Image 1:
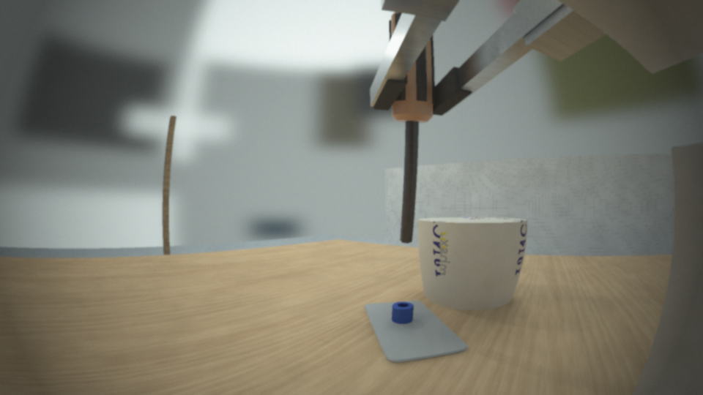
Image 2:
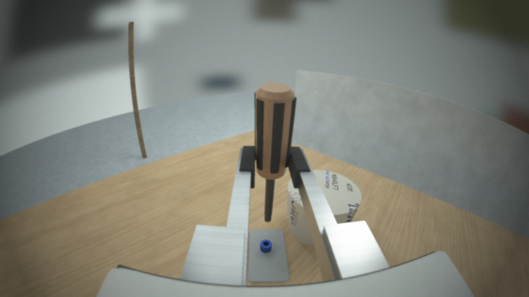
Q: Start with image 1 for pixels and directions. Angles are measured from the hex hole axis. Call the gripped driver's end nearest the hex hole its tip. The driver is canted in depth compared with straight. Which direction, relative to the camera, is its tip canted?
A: Away from the camera
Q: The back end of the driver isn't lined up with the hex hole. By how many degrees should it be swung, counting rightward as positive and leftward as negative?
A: -3°
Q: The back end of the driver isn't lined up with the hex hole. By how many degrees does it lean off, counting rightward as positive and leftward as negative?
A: +3°
